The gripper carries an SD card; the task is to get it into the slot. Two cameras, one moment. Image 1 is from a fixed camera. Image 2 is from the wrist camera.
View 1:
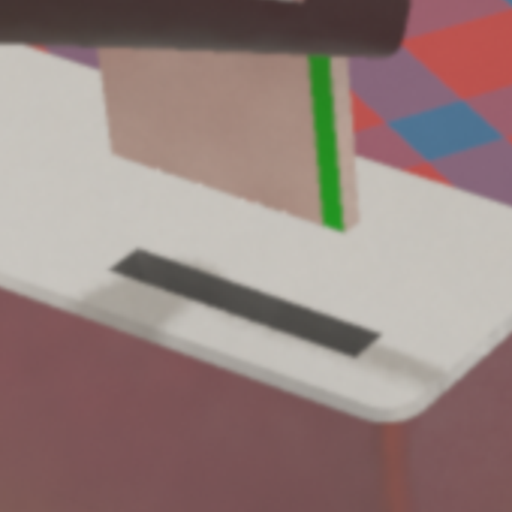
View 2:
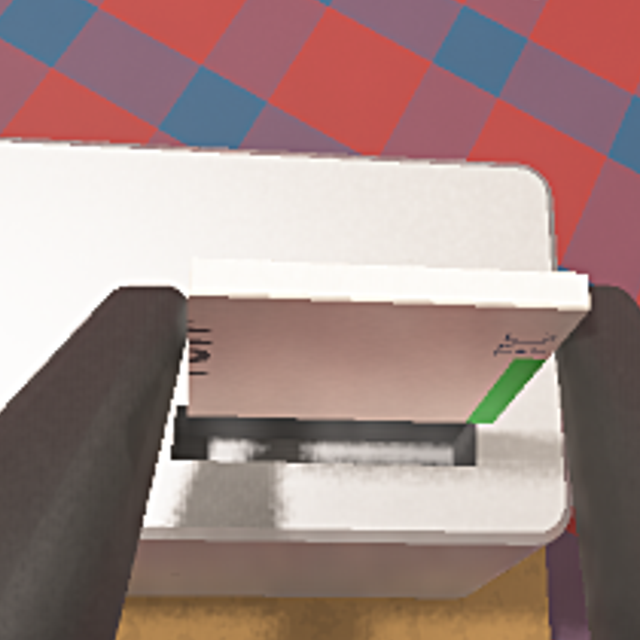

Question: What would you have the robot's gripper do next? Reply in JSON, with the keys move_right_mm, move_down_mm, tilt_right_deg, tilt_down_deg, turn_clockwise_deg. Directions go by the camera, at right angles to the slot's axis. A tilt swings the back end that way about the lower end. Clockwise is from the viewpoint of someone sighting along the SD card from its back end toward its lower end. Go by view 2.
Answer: {"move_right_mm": -0.2, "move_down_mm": 0.0, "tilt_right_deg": 0, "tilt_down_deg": 0, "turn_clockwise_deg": 0}
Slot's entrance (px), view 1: [244, 301]
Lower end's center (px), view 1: [234, 189]
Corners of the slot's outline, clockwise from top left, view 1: [106, 270], [137, 247], [384, 334], [355, 358]
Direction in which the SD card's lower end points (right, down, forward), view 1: [-0.06, 0.81, 0.58]
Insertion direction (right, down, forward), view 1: [-0.06, 0.81, 0.58]
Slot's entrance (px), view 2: [326, 436]
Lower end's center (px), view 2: [342, 405]
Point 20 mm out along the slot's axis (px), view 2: [350, 379]
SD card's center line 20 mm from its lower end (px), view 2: [370, 337]
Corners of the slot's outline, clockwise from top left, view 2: [175, 405], [476, 413], [477, 466], [169, 459]
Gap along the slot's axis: 1.15 cm
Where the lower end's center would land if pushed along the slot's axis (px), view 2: [329, 436]
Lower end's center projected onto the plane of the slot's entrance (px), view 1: [246, 302]
